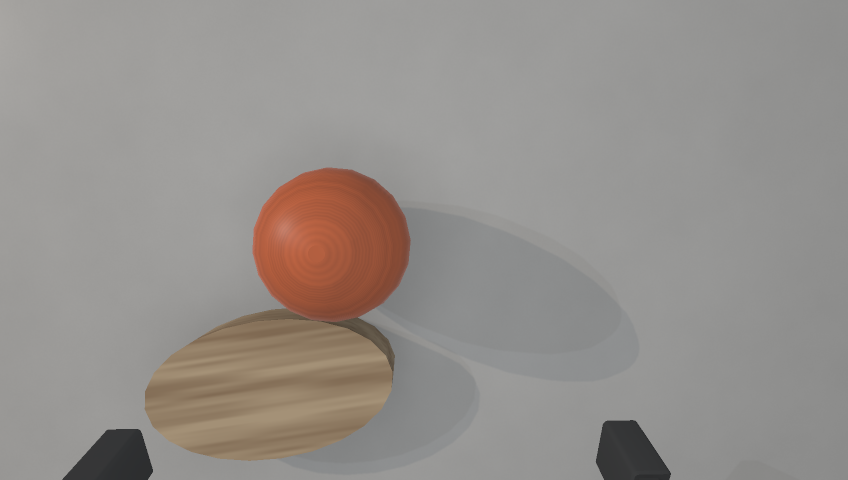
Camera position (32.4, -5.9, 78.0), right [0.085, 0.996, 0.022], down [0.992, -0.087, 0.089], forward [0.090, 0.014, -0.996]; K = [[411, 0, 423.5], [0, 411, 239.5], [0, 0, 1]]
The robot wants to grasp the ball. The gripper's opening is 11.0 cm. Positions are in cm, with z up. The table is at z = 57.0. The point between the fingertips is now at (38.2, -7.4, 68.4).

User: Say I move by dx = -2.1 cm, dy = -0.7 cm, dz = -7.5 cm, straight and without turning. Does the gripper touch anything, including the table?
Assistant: No

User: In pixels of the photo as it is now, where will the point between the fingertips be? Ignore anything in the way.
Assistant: (371, 296)

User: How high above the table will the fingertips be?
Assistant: 4.0 cm

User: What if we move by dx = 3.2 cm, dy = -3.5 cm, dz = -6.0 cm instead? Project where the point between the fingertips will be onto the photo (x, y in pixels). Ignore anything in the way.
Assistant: (310, 441)

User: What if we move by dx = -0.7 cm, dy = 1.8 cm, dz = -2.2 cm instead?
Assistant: (439, 374)

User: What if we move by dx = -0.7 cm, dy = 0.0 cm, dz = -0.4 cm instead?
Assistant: (374, 410)

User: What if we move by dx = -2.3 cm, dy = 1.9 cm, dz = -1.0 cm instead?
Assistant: (441, 335)

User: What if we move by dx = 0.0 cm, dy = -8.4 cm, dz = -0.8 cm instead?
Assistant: (60, 457)

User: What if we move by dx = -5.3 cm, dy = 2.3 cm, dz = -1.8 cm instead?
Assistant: (446, 218)

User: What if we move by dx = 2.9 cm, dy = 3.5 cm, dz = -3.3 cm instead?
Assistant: (498, 460)
